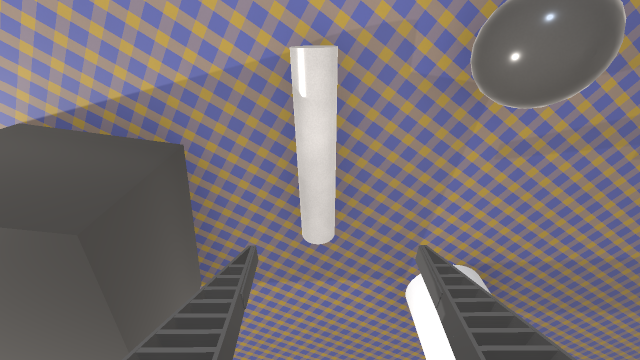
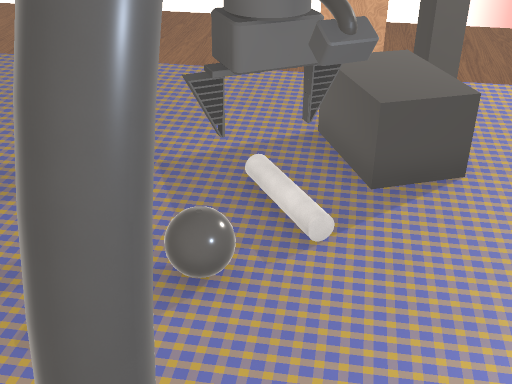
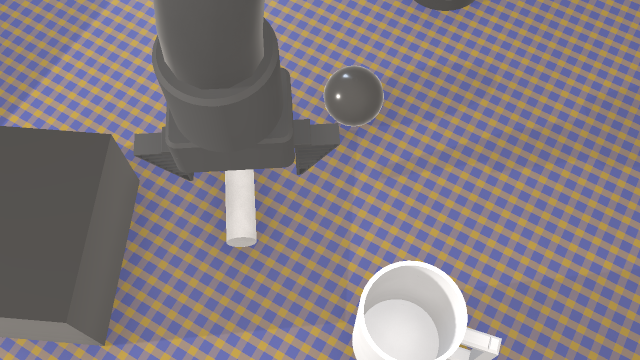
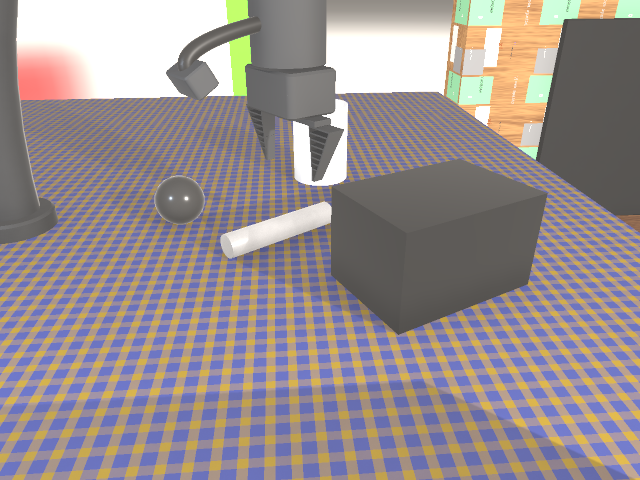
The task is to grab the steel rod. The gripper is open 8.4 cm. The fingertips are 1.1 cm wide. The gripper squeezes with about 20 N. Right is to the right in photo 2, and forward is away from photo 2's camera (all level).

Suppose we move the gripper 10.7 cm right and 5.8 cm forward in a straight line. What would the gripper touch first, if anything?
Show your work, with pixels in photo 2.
Path of the gripper's tip: (264, 127) to (369, 105)
Height above the table: 7.3 cm to 7.3 cm
After 5.5 cm, a finger hits the box at (368, 92).
Answer: The box
